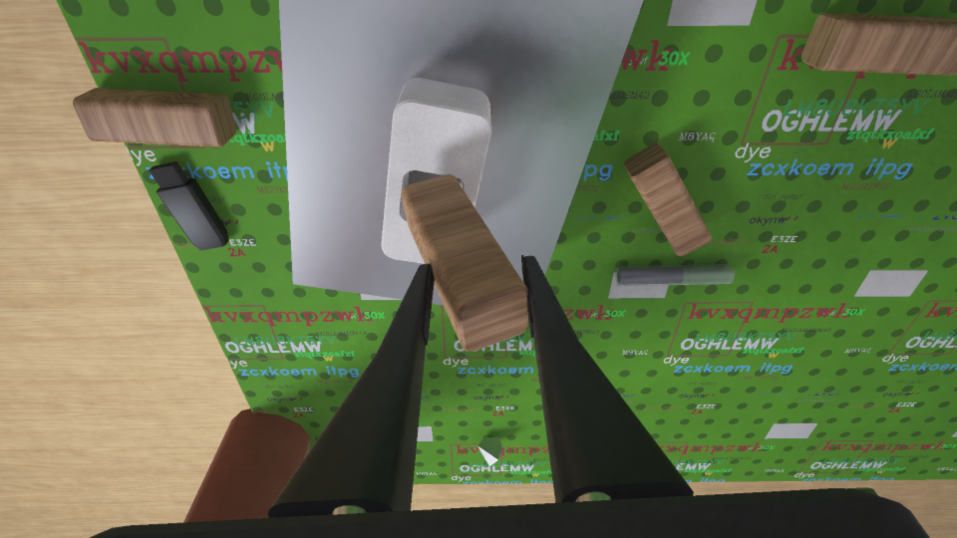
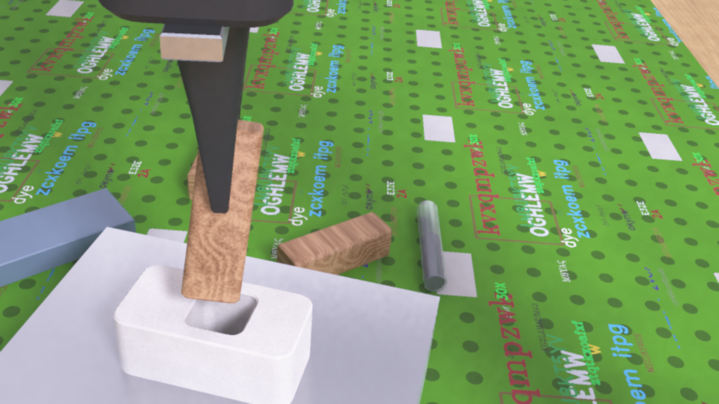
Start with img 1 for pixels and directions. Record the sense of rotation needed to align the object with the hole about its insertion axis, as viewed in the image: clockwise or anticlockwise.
clockwise
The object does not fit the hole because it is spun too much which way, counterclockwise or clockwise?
counterclockwise
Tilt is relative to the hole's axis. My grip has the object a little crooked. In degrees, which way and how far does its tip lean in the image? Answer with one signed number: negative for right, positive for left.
21°
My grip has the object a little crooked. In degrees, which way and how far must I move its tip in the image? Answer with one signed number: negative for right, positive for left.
-21°
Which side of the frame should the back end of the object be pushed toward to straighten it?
Left
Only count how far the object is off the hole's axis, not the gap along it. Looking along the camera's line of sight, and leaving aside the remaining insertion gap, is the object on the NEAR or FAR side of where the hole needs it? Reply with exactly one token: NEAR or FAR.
NEAR
